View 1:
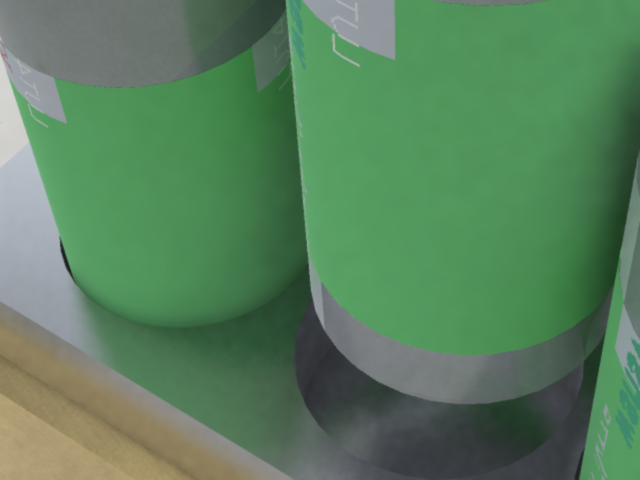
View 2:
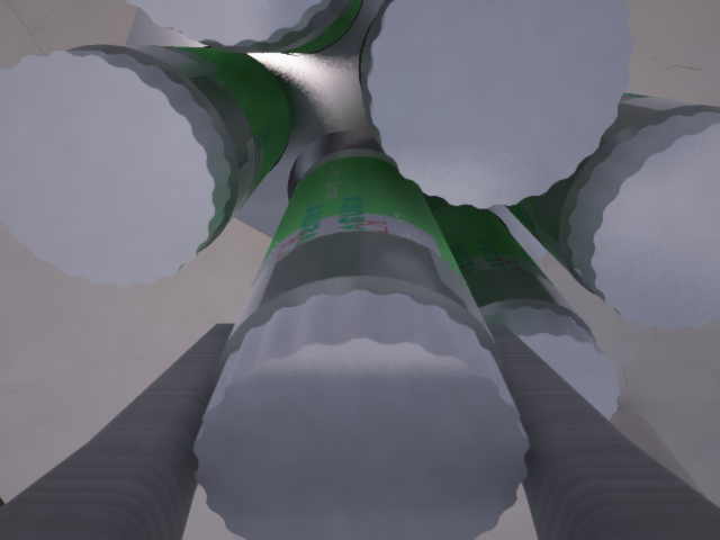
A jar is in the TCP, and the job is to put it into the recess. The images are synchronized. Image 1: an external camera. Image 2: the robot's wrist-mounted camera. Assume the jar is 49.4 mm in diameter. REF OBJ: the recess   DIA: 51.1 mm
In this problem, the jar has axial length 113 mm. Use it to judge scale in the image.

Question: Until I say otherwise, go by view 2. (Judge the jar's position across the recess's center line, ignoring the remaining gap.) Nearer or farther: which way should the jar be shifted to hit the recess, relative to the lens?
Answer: Nearer
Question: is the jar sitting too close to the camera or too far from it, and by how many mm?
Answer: too far from the camera, 1.3 mm
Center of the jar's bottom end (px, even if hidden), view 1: (462, 282)
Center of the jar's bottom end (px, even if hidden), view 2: (357, 215)
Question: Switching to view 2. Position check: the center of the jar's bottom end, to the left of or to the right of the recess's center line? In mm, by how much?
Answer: 3.8 mm right
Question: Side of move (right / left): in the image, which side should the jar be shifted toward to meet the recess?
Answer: Left
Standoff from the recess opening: 22.2 mm
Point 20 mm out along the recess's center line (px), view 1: (438, 283)
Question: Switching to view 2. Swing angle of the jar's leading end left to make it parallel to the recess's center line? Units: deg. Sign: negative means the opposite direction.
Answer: -1
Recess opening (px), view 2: (348, 194)
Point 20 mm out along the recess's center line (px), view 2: (347, 209)
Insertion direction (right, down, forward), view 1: [0.05, 0.62, 0.78]
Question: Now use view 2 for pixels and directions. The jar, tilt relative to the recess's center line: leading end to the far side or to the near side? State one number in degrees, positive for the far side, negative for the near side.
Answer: 0
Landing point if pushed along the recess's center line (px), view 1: (459, 358)
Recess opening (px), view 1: (437, 351)
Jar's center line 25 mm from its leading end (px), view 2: (357, 240)
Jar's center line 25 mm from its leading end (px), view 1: (467, 180)
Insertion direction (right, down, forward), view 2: [0.00, -0.44, 0.90]
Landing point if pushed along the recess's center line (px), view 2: (357, 197)
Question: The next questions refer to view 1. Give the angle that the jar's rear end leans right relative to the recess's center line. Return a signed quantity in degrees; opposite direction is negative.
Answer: +1
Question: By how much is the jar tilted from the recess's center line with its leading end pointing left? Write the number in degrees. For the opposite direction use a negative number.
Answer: +1
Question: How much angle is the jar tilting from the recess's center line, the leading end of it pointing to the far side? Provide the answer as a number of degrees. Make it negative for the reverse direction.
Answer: 0
